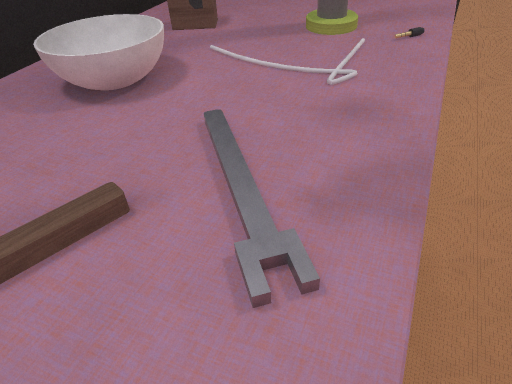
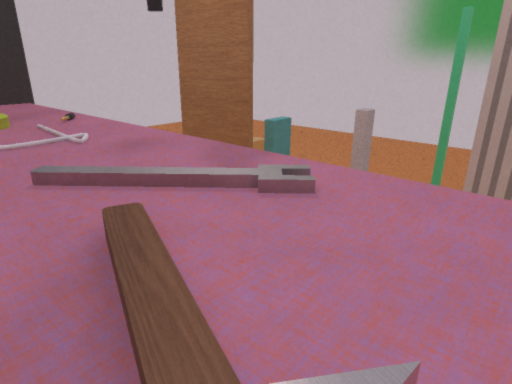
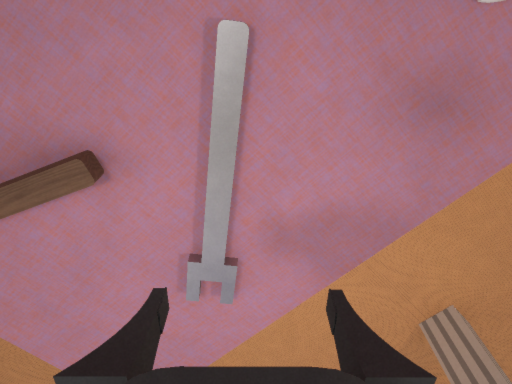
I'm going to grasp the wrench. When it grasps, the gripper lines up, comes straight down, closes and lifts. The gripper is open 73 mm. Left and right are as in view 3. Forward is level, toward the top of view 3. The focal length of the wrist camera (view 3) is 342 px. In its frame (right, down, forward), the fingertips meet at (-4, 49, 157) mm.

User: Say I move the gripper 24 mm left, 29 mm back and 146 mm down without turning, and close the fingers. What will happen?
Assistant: It's held firmly, and lifts cleanly.

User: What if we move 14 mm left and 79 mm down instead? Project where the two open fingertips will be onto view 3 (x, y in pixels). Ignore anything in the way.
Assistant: (173, 210) and (283, 212)

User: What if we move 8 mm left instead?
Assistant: (149, 298) and (309, 299)
